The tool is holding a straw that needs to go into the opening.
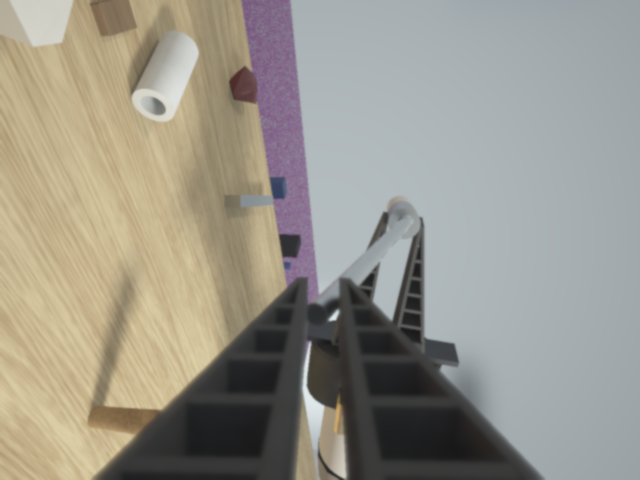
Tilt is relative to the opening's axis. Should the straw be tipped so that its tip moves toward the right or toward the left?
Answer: Its tip should move toward the left.
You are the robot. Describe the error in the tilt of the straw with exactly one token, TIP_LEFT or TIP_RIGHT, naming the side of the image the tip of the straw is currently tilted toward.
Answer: TIP_RIGHT
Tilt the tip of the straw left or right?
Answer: Left
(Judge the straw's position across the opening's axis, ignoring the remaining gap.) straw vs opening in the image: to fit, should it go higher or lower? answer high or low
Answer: low
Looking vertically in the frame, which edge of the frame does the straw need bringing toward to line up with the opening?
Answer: The bottom edge
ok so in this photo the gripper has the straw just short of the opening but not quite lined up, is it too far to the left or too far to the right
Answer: too far to the right
